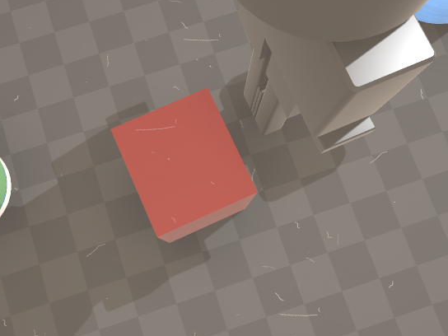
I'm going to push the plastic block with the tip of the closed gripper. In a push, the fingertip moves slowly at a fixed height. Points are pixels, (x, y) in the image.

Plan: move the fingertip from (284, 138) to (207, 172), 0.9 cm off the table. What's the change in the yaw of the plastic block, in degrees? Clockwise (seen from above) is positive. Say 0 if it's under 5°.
0
